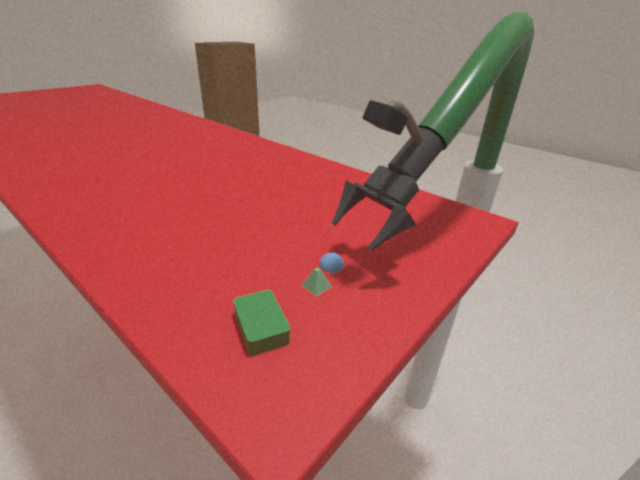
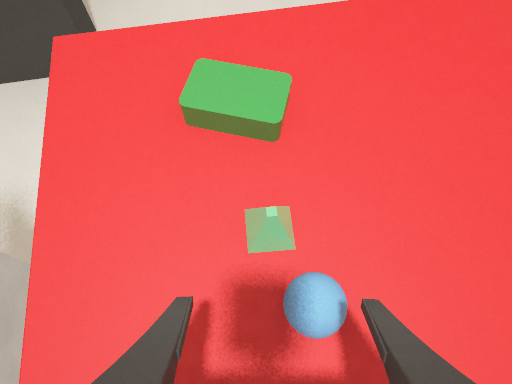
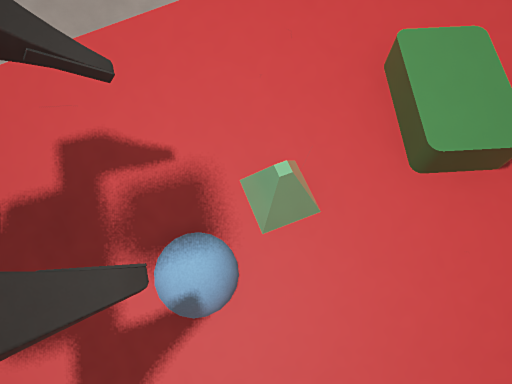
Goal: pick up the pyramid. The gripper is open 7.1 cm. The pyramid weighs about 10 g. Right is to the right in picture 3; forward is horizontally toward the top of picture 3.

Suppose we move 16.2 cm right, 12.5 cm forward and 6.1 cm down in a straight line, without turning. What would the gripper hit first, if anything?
The bar of soap
